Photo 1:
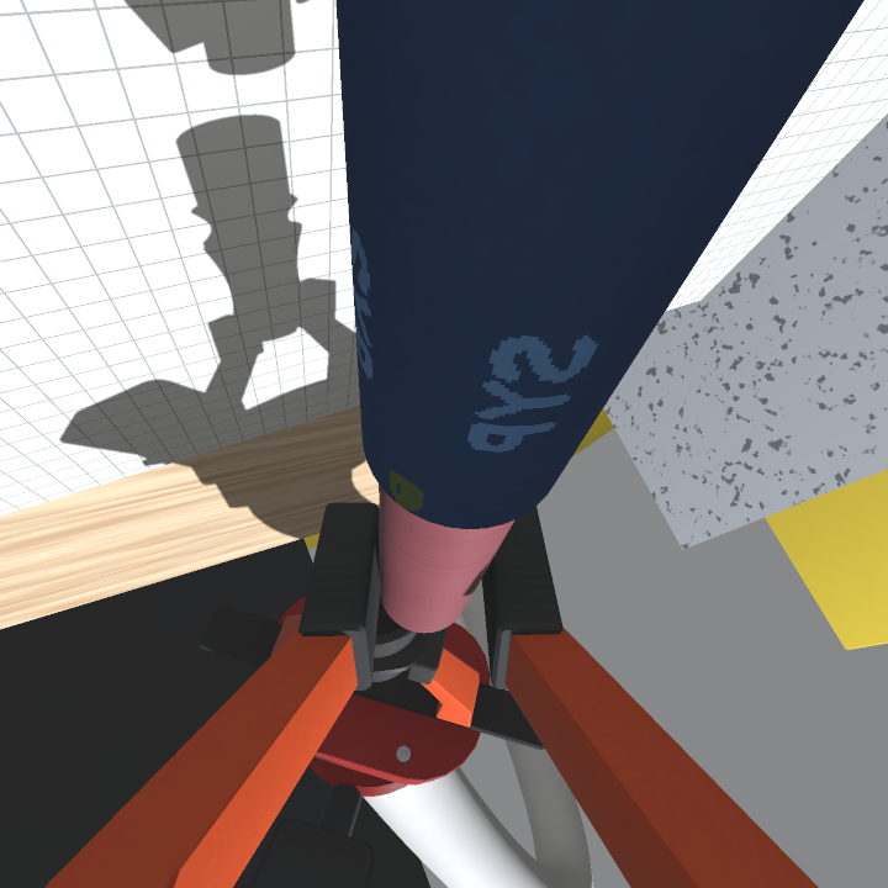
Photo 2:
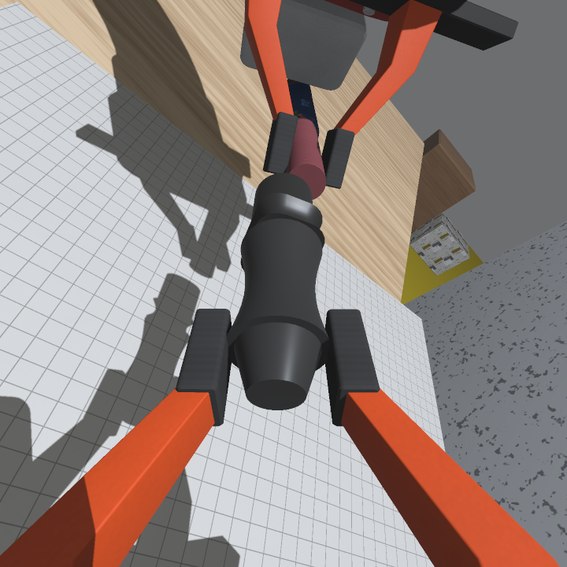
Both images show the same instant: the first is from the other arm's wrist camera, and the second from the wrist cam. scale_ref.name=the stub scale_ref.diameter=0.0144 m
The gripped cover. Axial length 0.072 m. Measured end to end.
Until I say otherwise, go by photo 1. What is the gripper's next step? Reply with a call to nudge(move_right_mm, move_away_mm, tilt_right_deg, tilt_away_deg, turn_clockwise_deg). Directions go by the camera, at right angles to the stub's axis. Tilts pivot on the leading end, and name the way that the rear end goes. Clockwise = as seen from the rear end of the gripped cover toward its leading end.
nudge(7.9, -1.5, 1, -2, 0)

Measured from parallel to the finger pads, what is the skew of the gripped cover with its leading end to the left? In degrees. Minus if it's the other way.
-1
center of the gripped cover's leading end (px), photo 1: (377, 590)
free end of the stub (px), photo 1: (424, 586)
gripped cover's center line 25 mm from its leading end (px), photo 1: (376, 614)
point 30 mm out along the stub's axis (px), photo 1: (415, 624)
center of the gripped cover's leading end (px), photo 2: (283, 198)
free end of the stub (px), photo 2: (305, 183)
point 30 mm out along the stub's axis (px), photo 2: (310, 230)
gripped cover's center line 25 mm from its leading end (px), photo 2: (281, 245)
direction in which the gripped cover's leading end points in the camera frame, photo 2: [0.02, -0.69, 0.72]
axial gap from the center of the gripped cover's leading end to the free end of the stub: 11.3 mm
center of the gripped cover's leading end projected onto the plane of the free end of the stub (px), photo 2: (283, 183)
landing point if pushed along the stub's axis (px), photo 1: (376, 572)
